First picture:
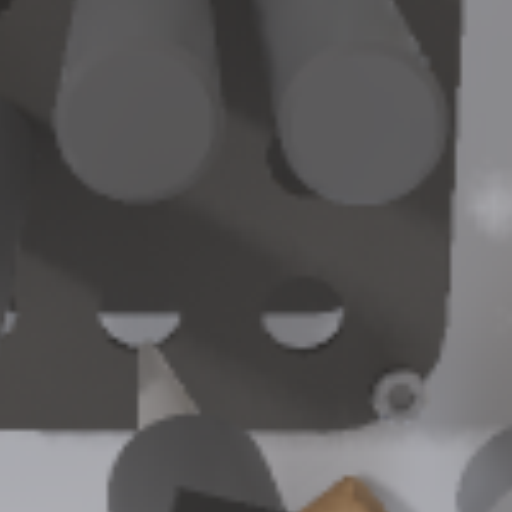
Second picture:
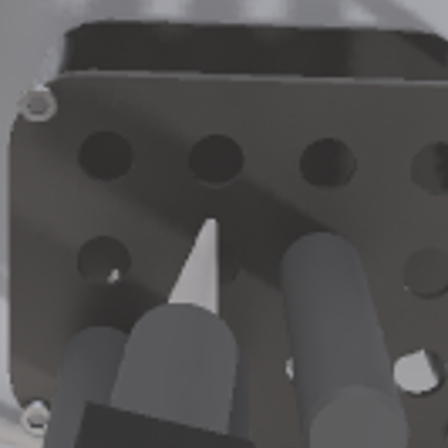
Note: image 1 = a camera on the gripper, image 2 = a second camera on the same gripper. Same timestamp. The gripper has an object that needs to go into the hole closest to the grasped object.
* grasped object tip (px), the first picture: (147, 348)
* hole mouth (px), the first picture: (139, 313)
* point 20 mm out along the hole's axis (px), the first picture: (138, 368)
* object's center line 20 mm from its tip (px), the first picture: (162, 401)
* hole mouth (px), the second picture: (216, 161)
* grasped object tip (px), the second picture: (210, 223)
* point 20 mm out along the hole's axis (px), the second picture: (217, 195)
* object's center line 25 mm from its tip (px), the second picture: (197, 284)
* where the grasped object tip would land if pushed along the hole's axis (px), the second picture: (210, 181)
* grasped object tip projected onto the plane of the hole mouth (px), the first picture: (148, 284)
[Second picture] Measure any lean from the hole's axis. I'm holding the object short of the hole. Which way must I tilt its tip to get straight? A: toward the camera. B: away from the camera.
B
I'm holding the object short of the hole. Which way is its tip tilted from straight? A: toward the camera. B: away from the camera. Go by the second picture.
A
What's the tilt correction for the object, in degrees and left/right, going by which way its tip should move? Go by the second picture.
5° left
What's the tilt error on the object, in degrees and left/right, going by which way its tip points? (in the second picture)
5° right
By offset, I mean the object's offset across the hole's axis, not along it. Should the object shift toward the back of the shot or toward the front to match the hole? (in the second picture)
Toward the front
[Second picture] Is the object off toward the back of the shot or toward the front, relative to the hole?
Toward the back
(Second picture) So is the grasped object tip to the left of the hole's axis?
yes
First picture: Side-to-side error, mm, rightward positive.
0.9 mm
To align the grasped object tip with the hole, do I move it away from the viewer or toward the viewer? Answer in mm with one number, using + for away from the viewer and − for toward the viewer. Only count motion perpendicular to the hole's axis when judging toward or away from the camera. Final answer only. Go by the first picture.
+3.6
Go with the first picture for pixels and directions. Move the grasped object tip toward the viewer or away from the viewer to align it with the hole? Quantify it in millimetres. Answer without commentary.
3.6 mm away
